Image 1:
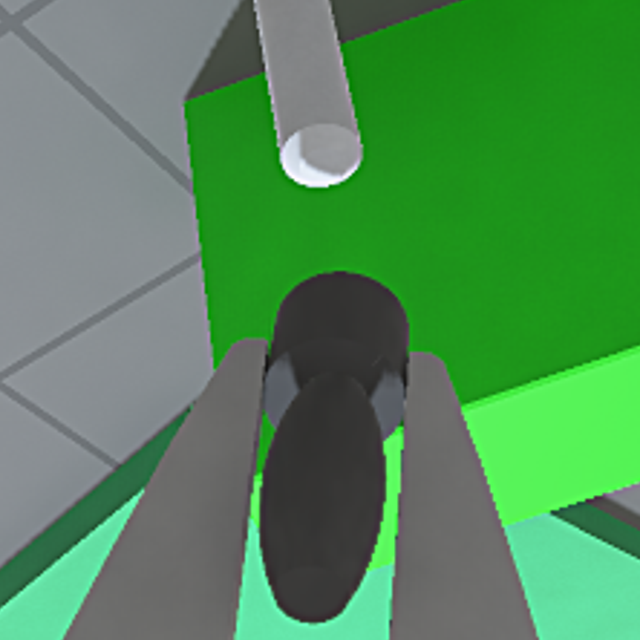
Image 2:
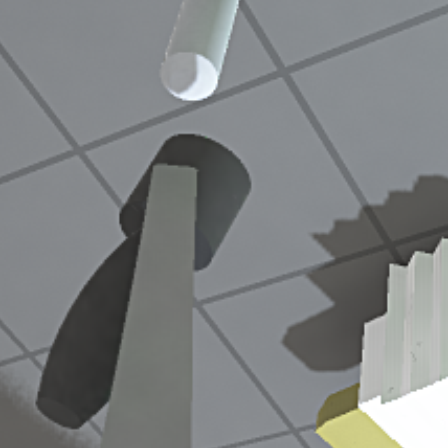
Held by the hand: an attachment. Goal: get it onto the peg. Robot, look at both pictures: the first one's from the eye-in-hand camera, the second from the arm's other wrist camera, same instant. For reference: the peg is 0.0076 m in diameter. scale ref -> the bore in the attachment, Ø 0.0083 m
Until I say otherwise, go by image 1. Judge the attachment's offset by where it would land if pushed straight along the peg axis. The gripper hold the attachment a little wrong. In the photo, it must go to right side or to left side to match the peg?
Right side
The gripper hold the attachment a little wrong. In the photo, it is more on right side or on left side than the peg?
Left side
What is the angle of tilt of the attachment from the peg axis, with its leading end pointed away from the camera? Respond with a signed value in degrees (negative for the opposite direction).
17
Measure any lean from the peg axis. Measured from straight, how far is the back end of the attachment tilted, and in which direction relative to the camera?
17°, toward the camera
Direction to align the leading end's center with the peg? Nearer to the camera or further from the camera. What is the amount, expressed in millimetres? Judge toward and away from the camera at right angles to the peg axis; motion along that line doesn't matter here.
5.1 mm nearer
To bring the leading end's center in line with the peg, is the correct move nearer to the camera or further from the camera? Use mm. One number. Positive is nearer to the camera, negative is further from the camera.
5.1
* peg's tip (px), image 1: (324,166)
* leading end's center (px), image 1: (342,328)
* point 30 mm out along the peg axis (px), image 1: (371,409)
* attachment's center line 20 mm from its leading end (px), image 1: (327,460)
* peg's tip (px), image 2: (186,83)
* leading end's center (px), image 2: (206,168)
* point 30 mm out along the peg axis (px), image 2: (141,237)
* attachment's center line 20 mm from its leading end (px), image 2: (130,294)
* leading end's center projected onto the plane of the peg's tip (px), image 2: (225,92)
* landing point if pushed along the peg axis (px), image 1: (319,208)
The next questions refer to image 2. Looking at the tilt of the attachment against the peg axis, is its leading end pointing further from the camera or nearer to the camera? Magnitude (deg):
14° nearer
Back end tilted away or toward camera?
away
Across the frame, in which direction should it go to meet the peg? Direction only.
left
